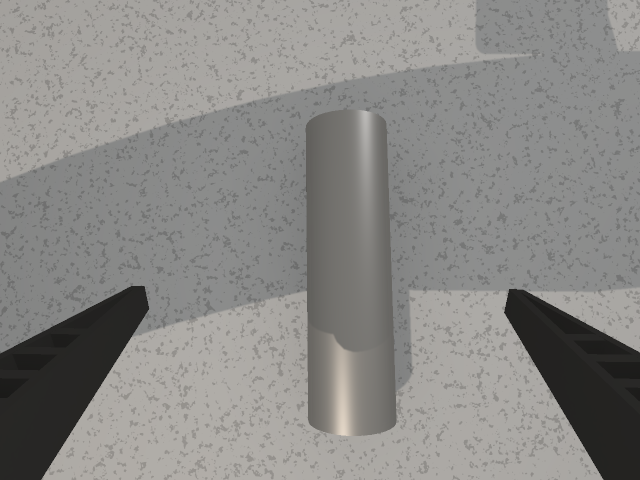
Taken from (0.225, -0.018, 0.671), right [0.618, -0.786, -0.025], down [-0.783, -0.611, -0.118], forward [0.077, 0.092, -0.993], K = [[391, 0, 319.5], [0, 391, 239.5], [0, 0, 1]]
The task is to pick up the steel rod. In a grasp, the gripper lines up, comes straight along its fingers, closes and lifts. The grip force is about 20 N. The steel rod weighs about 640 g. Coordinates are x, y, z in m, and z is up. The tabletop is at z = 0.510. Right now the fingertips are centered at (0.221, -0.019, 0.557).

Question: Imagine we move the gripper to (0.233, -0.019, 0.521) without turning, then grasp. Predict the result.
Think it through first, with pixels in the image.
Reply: Open fingertips: (209, 271) and (480, 273)
Their height above the table: 0.011 m
Way in: clear.
The fingers overlap it by 0.026 m from their tips.
Width at the pads: 0.030 m
Once gripped, the pads press on it head-on.
Weight: about 640 g
Center of mass: (348, 267)
The pads can hold that.
Answer: It's held firmly, and lifts cleanly.

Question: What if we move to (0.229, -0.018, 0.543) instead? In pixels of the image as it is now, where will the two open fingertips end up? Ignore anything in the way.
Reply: (177, 274) and (496, 276)
